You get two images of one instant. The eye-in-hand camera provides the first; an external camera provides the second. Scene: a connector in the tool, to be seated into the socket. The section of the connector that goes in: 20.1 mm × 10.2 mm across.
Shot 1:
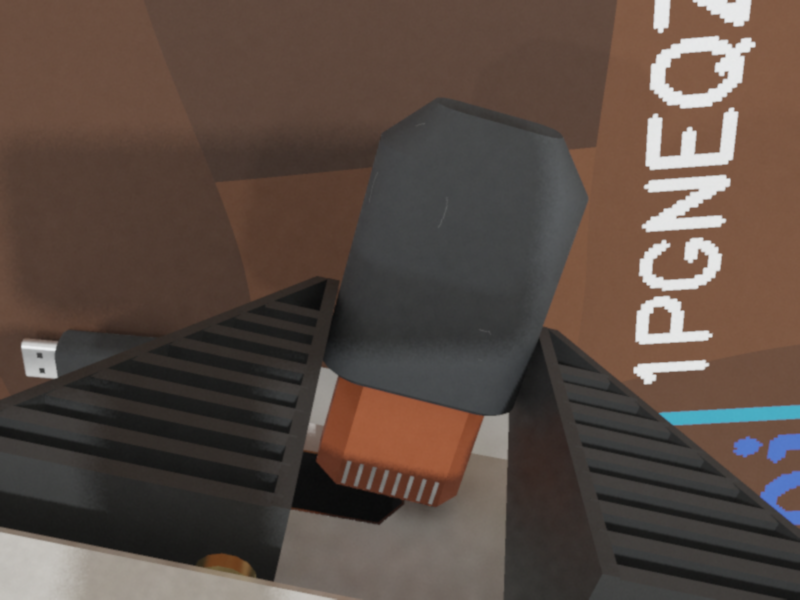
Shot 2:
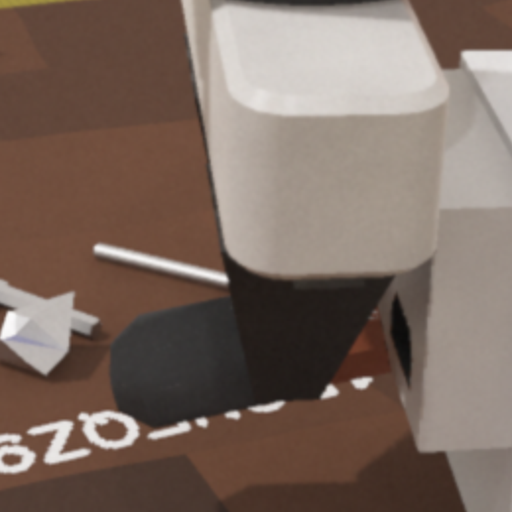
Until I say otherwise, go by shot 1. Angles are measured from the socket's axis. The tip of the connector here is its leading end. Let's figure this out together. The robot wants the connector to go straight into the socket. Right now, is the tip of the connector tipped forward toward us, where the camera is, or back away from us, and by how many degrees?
Forward toward us, 13 degrees.

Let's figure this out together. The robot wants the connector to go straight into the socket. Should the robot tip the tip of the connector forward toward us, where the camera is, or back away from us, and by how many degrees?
Back away from us, 13 degrees.

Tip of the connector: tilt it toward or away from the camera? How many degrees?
Away, 13°

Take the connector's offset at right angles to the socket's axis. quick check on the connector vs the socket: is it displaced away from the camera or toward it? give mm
away from the camera, 2.0 mm

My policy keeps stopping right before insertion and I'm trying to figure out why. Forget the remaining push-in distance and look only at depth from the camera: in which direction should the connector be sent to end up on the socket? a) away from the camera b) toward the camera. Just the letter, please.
b

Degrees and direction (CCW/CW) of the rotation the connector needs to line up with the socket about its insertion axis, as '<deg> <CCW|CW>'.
2 CCW

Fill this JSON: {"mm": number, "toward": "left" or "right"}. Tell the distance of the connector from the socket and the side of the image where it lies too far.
{"mm": 7.4, "toward": "right"}

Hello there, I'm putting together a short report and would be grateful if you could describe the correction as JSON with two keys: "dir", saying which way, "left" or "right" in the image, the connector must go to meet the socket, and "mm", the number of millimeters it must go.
{"dir": "left", "mm": 7.4}

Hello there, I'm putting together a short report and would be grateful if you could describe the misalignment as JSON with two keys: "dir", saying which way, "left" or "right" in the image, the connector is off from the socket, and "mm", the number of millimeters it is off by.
{"dir": "right", "mm": 7.4}
